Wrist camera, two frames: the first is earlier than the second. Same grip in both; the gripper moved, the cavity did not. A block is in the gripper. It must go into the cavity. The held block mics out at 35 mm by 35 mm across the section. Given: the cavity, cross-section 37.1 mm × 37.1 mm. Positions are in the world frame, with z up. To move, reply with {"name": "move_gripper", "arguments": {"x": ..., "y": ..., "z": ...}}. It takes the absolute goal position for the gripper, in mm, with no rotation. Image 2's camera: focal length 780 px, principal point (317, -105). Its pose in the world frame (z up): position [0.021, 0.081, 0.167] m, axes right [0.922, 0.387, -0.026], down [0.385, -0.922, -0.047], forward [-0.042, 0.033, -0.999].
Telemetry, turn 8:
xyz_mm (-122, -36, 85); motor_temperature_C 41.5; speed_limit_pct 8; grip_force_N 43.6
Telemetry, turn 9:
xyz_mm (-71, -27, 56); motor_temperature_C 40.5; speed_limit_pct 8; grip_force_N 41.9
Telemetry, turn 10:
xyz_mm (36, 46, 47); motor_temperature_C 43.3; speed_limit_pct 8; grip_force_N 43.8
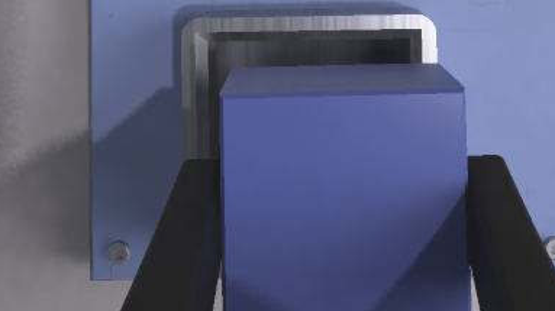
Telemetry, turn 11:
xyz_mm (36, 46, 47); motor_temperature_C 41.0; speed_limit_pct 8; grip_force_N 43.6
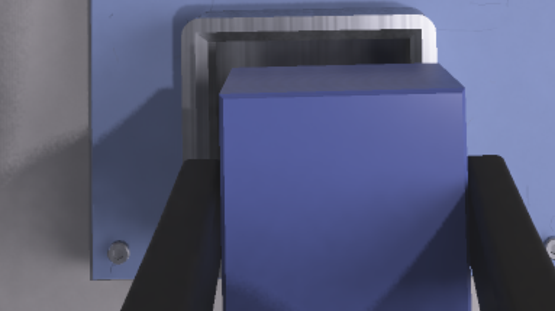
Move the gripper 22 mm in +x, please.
{"name": "move_gripper", "arguments": {"x": 58, "y": 46, "z": 47}}
